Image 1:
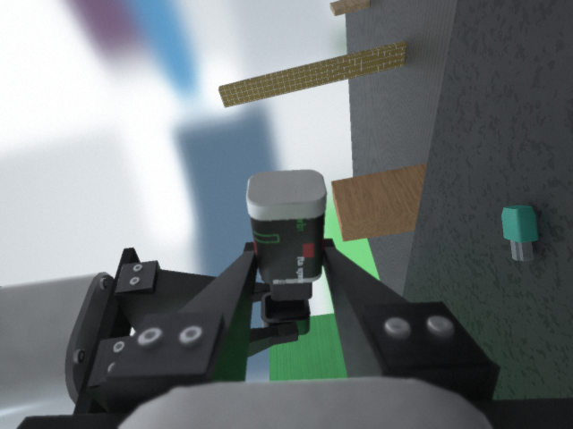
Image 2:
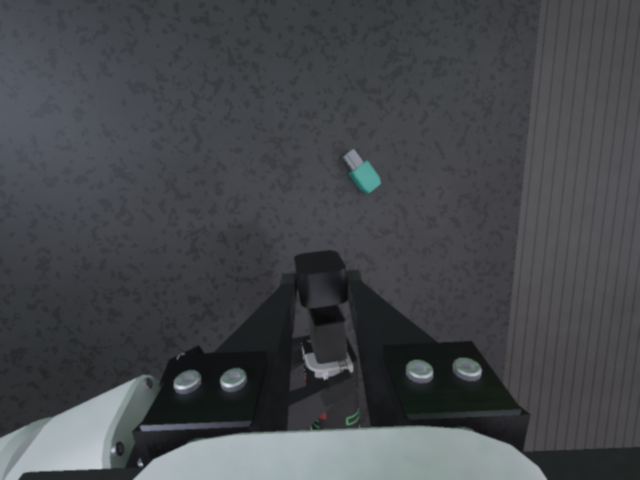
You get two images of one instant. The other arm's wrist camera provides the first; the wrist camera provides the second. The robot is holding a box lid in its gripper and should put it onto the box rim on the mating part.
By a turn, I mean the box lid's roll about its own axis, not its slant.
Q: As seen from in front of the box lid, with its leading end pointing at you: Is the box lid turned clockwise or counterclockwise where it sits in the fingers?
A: Clockwise

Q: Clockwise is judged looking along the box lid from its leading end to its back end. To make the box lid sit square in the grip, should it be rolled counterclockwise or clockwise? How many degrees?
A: Counterclockwise, 7°
